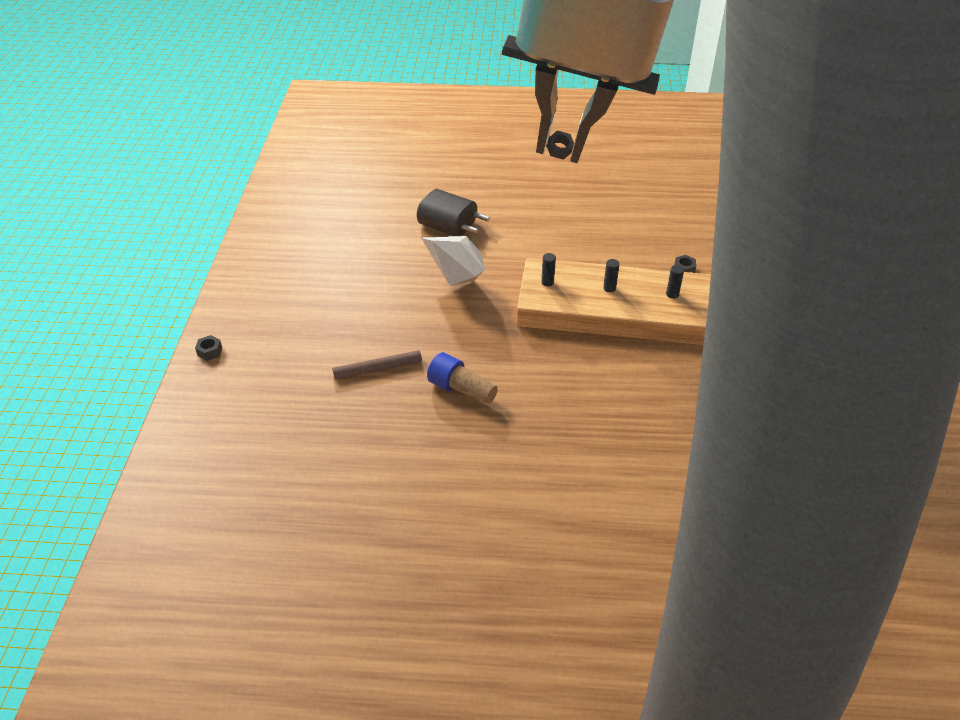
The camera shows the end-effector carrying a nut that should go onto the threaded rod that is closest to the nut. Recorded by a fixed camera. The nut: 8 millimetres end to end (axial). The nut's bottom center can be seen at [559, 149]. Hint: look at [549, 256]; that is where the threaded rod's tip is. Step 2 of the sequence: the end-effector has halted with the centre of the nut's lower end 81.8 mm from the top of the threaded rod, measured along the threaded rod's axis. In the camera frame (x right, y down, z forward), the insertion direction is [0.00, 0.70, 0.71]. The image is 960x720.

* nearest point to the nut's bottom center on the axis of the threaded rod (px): [555, 160]

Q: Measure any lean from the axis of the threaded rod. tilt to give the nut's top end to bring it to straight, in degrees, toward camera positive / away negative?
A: -20°

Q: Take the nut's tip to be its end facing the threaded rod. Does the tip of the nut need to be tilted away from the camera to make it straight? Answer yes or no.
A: no
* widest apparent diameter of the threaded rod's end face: 13 px
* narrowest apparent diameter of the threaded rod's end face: 8 px
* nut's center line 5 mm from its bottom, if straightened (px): [559, 142]

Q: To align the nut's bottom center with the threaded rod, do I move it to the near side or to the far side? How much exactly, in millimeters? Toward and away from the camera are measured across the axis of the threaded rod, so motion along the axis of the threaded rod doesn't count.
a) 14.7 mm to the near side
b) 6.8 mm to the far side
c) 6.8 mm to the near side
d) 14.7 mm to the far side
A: a

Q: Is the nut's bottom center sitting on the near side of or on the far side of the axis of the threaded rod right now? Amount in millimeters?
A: far side, 14.7 mm
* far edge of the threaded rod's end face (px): [549, 252]

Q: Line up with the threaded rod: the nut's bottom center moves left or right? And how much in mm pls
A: left, 1.7 mm

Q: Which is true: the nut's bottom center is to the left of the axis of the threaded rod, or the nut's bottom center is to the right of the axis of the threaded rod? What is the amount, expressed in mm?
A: right, 1.7 mm
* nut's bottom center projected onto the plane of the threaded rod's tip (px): [552, 244]

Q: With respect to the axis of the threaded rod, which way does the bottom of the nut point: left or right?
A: left

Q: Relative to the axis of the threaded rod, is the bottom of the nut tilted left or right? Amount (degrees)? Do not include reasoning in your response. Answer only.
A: left, 10°
